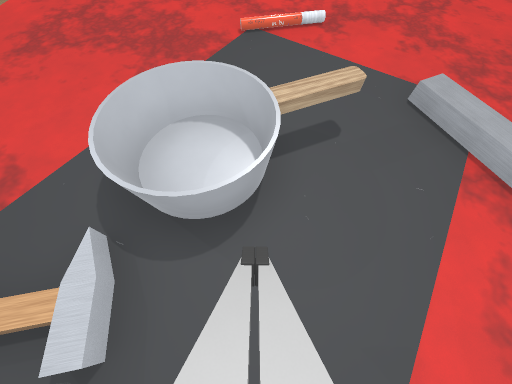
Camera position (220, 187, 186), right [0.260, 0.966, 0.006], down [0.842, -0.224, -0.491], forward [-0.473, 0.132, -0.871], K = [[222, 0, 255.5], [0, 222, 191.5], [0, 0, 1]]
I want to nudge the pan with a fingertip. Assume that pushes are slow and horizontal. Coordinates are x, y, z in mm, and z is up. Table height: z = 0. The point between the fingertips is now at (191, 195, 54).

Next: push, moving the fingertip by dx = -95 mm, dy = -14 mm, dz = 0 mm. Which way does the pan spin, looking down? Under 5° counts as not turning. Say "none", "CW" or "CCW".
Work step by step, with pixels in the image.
The push goes from (255, 257) to (207, 142).
In the image, it goes mostly up.
The center of mass is at (203, 144). Projected to the push's height, it's at (195, 118).
The push's line passes through the center of mass.
Pushing up, through the center of mass, slides it with almost no turn.
Answer: none
